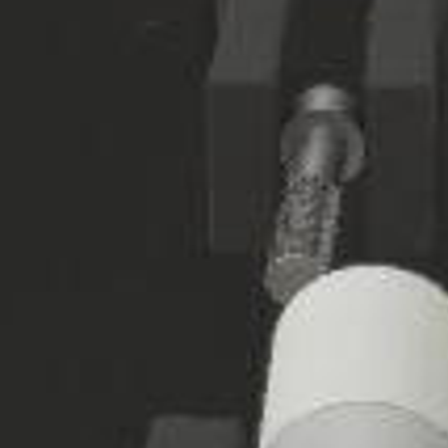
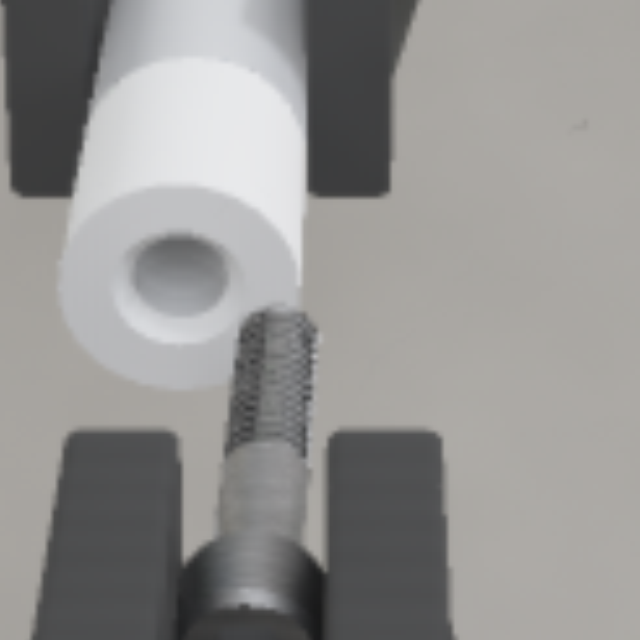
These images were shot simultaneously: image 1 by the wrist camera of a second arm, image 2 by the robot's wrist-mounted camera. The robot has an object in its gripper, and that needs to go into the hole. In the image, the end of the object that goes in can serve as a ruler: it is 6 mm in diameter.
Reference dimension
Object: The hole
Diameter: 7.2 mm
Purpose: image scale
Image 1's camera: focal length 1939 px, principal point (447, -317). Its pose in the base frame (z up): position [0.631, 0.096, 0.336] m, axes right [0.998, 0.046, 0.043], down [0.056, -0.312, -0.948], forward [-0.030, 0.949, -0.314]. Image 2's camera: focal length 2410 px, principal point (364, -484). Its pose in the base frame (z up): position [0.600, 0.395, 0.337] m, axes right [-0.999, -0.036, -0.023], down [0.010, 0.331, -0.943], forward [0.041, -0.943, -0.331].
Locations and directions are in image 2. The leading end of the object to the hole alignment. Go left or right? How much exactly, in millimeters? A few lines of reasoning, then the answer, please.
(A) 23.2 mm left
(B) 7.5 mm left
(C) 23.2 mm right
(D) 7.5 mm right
Leading end at (278, 336), hole at (179, 288)
Gap along the axis ≈ 7.6 mm
Pushed straight in, it lands at (281, 271)
Its miss has a component of 100.6 px right
Scale that way ≈ 13.37 px/mm
Offset = 100.6 / 13.37 = 7.5 mm
So: B

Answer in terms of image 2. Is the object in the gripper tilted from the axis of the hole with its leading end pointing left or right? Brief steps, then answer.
Leading end at (278, 336)
20 mm back along its center line: (258, 543)
If it were straight, that would be at (268, 536)
The difference has a component of 9.3 px left
At about 15.65 px/mm, that's 9.3 / 15.65 = 0.6 mm
Its rear end leans asin(0.6 / 20) = 2° that way, so its leading end points right
So: right

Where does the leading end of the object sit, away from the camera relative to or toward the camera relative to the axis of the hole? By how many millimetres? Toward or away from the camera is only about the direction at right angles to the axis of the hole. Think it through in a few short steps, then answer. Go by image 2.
Image 2: leading end at (278, 336), hole at (179, 288)
Image 1: leading end at (296, 282), hole at (373, 350)
Let g be the gap along the axis, d the offset away from image 2's camera, and s the offset to the right in image 2
s ≈ 7.5 mm
In image 2 it looks 2.6 mm out along the axis: 0.59 g + 0.81 d - 0.03 s = 2.6
In image 1 it looks 5.6 mm out along the axis: 0.62 g - 0.78 d - 0.11 s = 5.6
Solving: g = 7.7 mm, d = -2.1 mm
So: toward, 2.1 mm
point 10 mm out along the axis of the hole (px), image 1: (378, 282)
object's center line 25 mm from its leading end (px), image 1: (322, 142)
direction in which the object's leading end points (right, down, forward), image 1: [-0.04, 0.30, -0.95]
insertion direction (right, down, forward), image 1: [-0.01, 0.33, -0.94]
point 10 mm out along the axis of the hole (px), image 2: (169, 375)
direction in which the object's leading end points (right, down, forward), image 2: [0.03, -0.34, 0.94]
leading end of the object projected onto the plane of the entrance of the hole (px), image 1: (289, 335)

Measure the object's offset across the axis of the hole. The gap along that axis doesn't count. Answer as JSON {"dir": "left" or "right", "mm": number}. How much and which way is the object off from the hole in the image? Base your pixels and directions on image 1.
{"dir": "left", "mm": 7.8}

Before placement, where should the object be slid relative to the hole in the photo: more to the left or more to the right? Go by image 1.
It should be slid more to the right.

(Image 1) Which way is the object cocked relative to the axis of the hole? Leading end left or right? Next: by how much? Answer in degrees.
left, 2°
